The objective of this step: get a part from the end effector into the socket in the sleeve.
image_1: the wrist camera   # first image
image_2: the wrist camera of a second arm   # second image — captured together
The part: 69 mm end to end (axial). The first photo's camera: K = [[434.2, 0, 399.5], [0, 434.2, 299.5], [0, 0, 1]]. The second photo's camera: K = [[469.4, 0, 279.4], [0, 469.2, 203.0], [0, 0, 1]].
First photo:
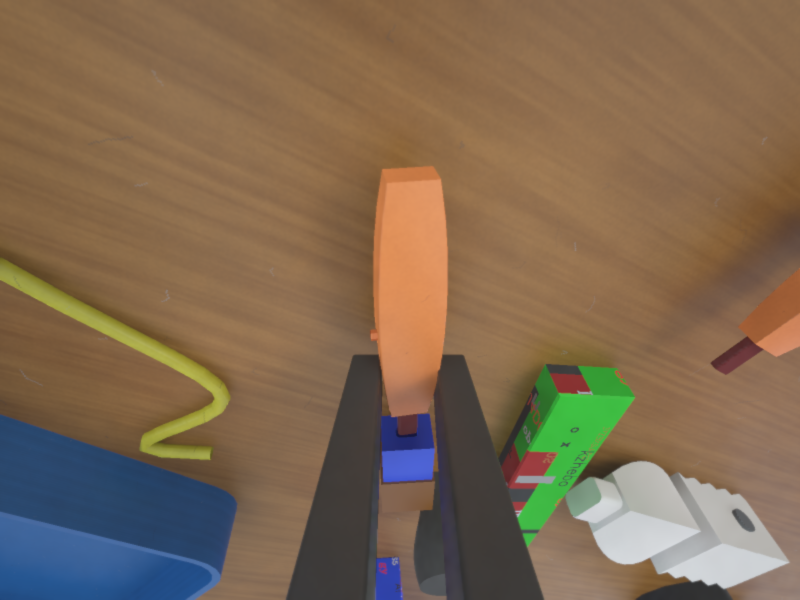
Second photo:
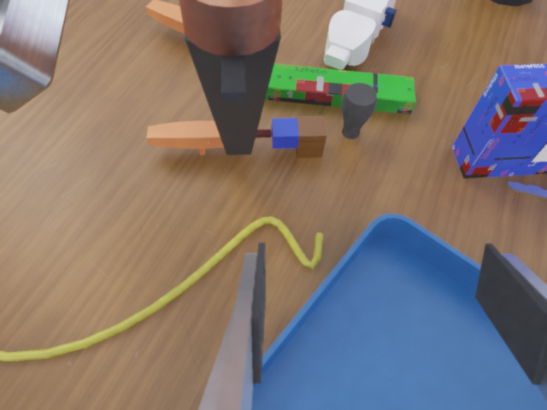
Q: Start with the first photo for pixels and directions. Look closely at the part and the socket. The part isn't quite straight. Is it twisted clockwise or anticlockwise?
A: anticlockwise

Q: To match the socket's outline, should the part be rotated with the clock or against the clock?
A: with

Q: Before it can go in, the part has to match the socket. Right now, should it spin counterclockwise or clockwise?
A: clockwise

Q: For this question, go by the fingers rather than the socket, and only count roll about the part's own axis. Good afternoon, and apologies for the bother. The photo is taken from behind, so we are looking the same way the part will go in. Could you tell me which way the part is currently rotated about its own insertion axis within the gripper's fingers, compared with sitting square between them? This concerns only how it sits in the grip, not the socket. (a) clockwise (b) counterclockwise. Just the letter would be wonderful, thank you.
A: b

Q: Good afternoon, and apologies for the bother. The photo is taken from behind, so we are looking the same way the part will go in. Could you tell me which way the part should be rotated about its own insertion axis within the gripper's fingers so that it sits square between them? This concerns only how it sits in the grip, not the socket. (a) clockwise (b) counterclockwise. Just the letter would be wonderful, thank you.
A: a
